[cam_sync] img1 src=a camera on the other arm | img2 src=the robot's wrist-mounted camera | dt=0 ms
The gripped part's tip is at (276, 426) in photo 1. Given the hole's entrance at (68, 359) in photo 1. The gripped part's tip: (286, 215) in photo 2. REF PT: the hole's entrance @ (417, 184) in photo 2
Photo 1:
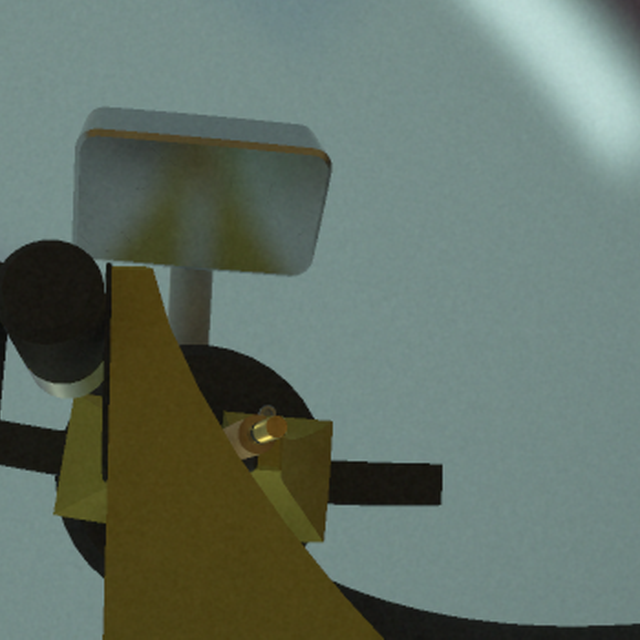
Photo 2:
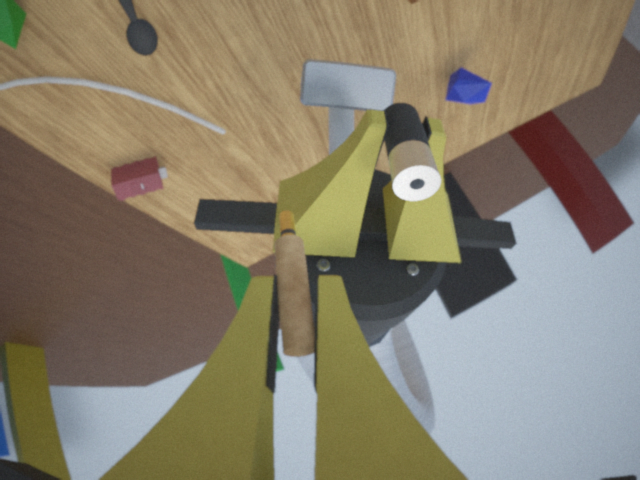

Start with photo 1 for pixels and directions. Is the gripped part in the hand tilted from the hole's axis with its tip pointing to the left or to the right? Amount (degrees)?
Right, 8 deg
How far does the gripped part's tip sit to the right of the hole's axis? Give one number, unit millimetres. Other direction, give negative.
30.0
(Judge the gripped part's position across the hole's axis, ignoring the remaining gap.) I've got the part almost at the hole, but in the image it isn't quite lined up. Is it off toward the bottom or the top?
bottom
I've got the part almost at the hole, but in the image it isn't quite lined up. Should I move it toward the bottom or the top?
top
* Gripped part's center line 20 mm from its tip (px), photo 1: (235, 442)
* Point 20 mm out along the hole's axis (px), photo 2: (433, 255)
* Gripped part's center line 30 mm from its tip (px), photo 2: (298, 335)
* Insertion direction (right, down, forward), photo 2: [0.01, -0.81, 0.59]
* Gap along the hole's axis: 4.5 mm
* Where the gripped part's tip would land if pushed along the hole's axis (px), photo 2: (287, 201)
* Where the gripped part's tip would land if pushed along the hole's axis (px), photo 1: (283, 421)
